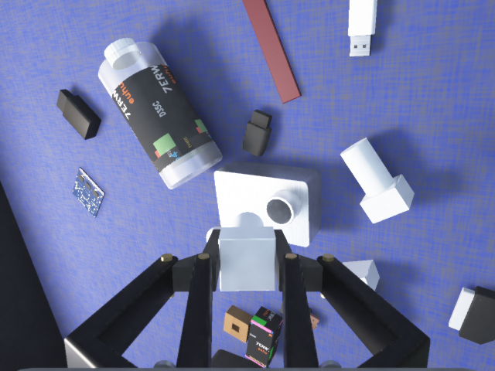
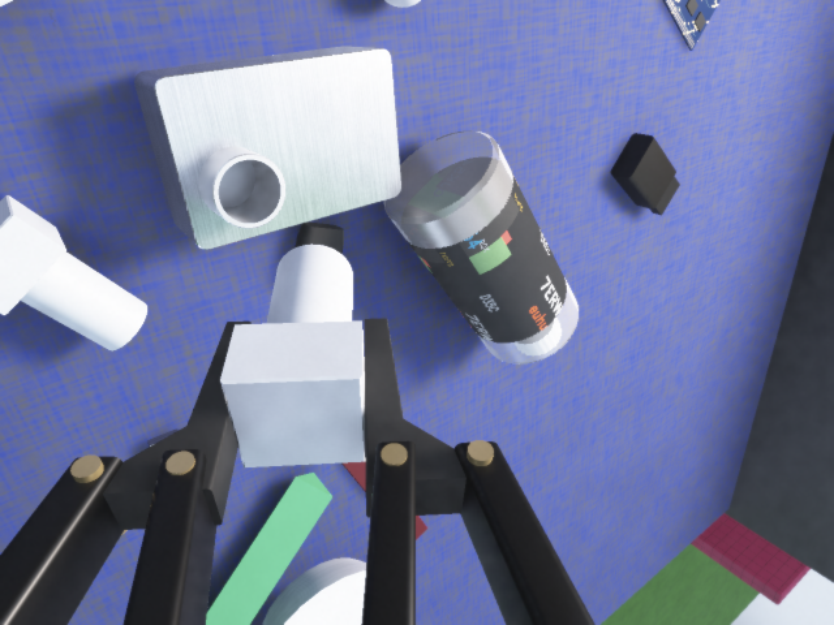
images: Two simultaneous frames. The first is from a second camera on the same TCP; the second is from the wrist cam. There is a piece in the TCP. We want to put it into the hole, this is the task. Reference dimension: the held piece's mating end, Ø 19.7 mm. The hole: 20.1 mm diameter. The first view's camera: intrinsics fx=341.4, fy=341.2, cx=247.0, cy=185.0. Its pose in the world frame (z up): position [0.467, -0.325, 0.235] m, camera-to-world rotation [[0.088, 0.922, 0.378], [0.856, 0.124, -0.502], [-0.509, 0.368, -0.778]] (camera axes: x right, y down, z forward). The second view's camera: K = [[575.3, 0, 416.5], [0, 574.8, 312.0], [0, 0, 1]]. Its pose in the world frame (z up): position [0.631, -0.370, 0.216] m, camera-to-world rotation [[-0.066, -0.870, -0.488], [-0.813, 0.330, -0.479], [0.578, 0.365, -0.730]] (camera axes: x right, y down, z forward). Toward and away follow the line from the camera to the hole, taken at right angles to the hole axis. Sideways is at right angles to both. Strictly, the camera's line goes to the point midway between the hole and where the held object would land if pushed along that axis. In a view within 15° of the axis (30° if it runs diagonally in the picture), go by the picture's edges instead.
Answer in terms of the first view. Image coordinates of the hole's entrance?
(278, 211)
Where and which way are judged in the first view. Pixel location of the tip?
(247, 227)
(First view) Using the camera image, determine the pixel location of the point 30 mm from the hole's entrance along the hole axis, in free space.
(258, 231)
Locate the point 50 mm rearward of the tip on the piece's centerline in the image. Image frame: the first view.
(247, 265)
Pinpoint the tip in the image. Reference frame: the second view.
(315, 276)
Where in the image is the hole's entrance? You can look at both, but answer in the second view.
(250, 192)
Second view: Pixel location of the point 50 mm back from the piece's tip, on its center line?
(299, 423)
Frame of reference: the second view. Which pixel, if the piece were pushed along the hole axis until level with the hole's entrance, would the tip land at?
(250, 230)
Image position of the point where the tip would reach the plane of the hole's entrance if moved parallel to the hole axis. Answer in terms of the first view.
(281, 197)
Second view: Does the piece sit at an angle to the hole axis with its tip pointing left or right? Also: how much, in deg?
Right, 30°
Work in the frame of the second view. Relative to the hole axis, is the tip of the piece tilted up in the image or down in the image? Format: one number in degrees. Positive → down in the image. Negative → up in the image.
-12
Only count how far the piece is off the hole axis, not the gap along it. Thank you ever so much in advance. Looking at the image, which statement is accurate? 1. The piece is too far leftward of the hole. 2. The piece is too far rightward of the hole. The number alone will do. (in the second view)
1
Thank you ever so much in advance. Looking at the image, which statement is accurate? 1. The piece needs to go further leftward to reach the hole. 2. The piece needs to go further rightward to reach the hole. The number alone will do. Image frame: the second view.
2
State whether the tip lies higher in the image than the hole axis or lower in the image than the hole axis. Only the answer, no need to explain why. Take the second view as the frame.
Lower
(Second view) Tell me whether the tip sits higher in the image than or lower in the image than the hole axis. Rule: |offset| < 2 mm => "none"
Lower
